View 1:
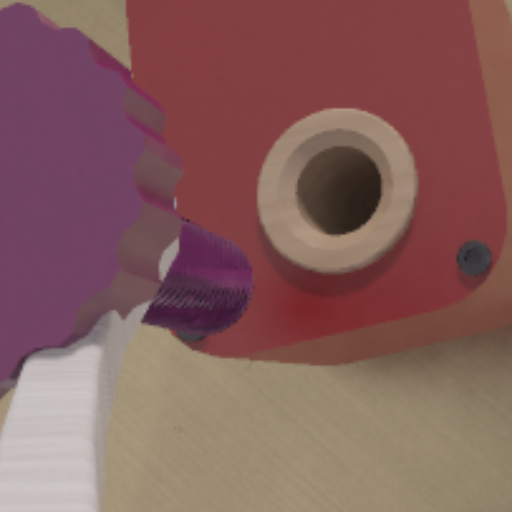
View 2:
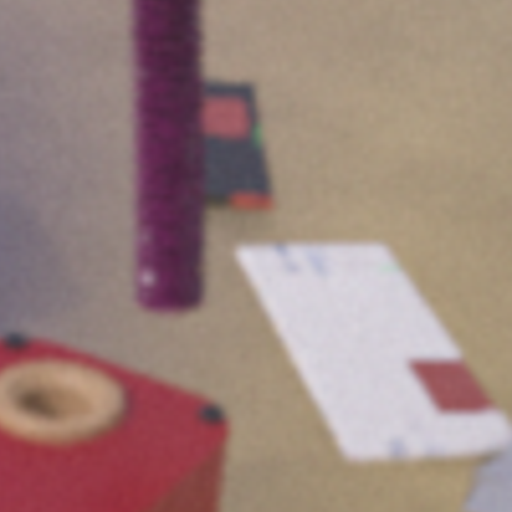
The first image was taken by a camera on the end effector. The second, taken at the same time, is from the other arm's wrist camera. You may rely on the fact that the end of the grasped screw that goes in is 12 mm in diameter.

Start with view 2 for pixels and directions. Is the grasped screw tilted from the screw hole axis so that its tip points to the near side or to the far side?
near side

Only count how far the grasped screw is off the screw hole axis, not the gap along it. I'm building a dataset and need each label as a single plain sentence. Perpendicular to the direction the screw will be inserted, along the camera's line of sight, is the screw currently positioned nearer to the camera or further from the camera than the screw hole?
It is positioned further from the camera.

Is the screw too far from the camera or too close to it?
Too far from the camera, by 4 mm.

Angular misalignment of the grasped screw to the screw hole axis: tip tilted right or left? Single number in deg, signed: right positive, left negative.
5.4

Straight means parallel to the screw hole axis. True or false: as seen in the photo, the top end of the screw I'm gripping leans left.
True

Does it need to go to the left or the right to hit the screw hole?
left

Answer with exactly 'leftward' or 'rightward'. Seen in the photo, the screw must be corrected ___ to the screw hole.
leftward
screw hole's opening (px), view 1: (335, 188)
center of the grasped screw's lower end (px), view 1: (207, 286)
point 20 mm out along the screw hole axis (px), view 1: (291, 166)
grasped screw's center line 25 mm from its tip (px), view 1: (152, 266)
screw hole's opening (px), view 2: (56, 394)
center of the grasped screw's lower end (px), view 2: (170, 301)
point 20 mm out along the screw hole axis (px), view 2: (64, 285)
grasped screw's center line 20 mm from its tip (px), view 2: (169, 184)
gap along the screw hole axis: 0.017 m
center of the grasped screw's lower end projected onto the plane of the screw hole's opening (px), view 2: (161, 391)
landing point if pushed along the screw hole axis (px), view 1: (251, 295)

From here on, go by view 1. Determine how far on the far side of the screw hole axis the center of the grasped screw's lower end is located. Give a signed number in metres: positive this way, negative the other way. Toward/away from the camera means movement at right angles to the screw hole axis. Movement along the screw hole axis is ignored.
0.006

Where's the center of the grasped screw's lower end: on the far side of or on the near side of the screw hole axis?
far side
